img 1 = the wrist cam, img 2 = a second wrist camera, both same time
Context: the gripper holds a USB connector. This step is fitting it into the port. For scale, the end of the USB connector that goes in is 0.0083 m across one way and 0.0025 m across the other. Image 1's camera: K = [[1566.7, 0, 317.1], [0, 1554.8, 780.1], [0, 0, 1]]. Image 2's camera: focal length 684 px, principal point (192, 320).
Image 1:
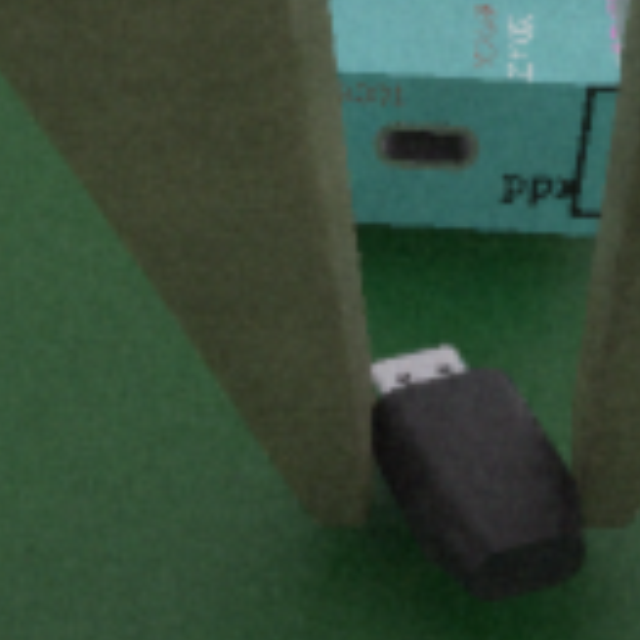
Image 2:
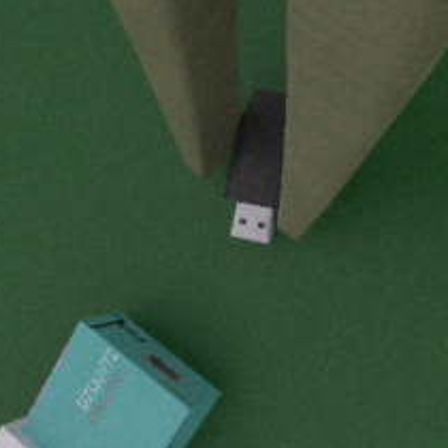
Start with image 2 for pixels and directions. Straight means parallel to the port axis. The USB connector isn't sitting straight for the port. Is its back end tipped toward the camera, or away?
Away
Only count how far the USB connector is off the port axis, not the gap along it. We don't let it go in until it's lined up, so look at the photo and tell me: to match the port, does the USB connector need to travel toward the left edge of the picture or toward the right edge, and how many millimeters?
Toward the left edge, 1 mm
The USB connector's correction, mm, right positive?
-1 mm
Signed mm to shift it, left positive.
1 mm
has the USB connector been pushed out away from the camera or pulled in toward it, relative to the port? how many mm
pushed out away from the camera, 4 mm
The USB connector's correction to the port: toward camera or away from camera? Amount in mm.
Toward camera, 4 mm.
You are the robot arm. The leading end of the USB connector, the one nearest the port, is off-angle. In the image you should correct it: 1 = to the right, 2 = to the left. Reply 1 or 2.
2
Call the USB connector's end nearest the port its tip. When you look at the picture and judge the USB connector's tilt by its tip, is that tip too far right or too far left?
The tip is too far right.
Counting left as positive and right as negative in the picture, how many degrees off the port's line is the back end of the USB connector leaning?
20°
